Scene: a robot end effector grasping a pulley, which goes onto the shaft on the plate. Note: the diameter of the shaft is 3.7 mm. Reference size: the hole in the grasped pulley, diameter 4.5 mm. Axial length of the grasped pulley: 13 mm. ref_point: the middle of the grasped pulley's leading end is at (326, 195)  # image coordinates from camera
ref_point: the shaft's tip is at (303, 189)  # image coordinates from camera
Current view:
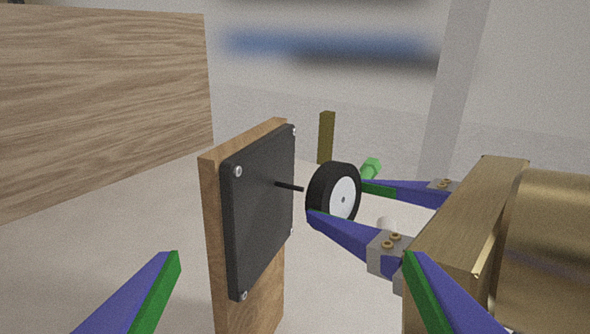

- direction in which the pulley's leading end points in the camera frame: [-0.76, -0.15, 0.64]
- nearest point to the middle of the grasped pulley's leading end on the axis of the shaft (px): (325, 194)
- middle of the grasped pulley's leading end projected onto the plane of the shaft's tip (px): (304, 190)
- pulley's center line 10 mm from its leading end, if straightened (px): (341, 198)
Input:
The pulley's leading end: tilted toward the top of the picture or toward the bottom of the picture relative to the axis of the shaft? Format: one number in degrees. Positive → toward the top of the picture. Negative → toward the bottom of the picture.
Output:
1
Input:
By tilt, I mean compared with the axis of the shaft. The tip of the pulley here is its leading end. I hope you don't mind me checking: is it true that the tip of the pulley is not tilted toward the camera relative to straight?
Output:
Yes
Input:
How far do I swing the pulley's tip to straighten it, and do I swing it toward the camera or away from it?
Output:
19°, toward the camera
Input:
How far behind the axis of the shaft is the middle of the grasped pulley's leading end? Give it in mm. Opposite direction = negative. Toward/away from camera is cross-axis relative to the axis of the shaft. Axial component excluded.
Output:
4
